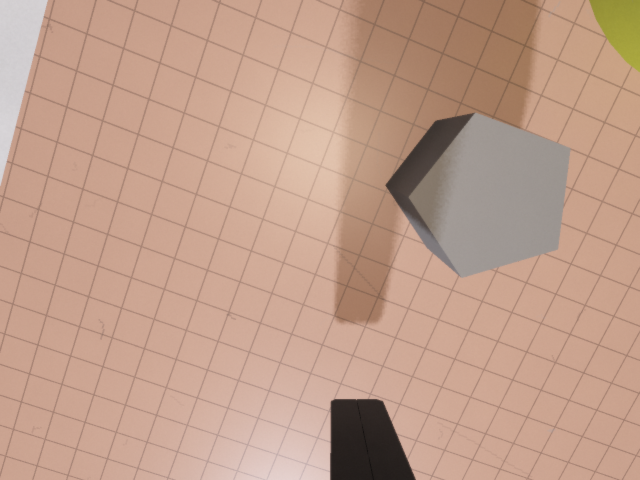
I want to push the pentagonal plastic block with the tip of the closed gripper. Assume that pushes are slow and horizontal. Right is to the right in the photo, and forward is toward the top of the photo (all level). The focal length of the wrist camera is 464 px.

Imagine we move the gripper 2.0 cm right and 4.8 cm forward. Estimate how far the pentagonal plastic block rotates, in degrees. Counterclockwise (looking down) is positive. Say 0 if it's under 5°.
0
